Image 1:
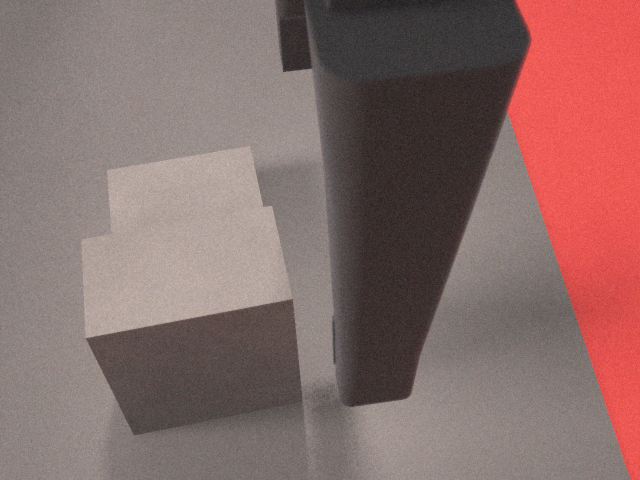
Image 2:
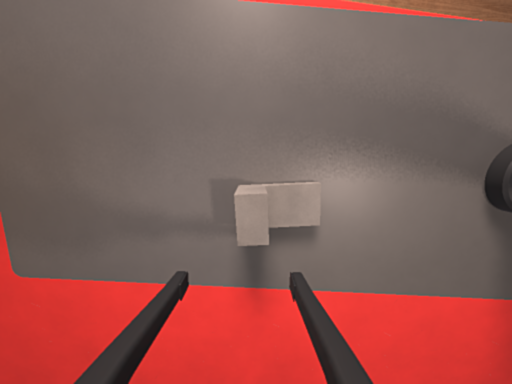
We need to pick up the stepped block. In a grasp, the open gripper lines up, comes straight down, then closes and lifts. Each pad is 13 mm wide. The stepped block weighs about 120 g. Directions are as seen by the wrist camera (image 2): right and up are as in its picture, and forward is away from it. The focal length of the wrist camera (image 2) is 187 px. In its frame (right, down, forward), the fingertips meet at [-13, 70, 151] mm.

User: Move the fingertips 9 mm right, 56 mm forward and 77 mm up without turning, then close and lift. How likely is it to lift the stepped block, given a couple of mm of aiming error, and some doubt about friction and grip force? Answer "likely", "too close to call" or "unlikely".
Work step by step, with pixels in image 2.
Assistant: Open fingertips: [215, 185] and [288, 186]
Their height above the table: 20 mm
Way in: clear.
The fingers overlap it by 36 mm from their tips.
Width at the pads: 30 mm
Once gripped, the pads press on it head-on.
Weight: about 120 g
Center of mass: [266, 209], 29 mm horizontally from the middle of where it's gripped
The pads can hold that.
Answer: likely
